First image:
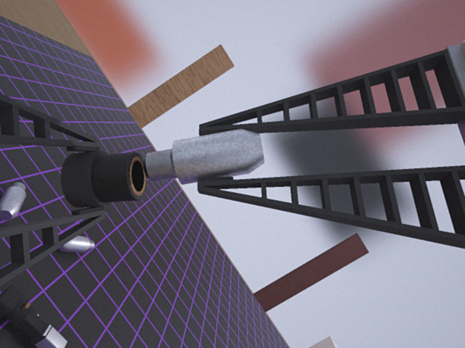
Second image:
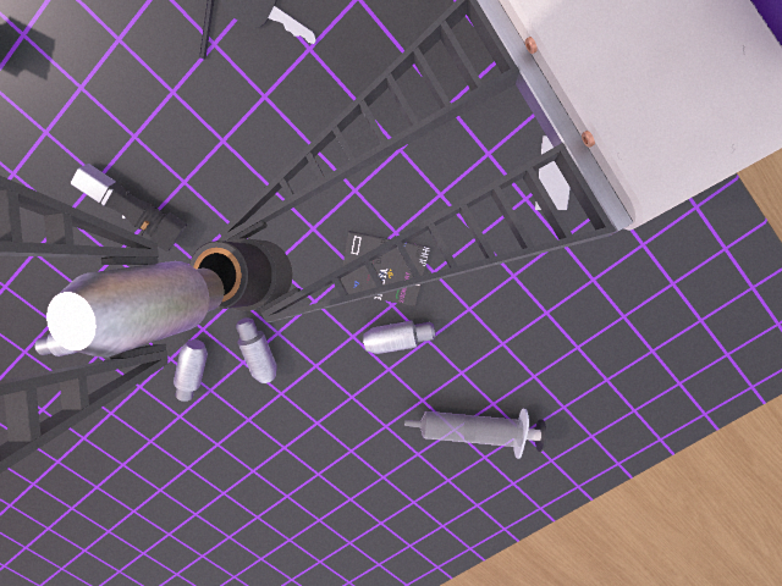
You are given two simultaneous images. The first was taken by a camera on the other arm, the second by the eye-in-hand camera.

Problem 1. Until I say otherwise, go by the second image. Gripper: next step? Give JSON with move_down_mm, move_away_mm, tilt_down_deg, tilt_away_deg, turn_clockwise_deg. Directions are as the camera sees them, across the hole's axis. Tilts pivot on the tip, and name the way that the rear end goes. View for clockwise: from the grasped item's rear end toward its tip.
{"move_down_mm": -4.0, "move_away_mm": -1.0, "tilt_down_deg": -6, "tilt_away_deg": 0, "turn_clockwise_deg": 0}
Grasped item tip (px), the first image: (146, 168)
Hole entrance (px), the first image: (138, 176)
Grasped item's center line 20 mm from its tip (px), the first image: (192, 160)
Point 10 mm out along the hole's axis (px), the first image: (161, 174)
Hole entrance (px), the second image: (216, 275)
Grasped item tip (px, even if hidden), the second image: (208, 288)
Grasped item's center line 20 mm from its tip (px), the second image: (163, 299)
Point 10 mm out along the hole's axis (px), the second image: (196, 275)
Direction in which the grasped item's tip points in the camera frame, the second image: [0.26, -0.14, 0.95]
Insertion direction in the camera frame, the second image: [0.27, -0.04, 0.96]
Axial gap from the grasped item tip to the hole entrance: 0.3 cm
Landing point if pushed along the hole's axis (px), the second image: (214, 288)
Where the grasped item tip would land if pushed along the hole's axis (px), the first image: (140, 168)

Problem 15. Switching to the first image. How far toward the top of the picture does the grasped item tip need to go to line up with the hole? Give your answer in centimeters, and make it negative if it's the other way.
-0.3

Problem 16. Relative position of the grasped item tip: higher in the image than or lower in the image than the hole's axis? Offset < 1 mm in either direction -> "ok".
Higher
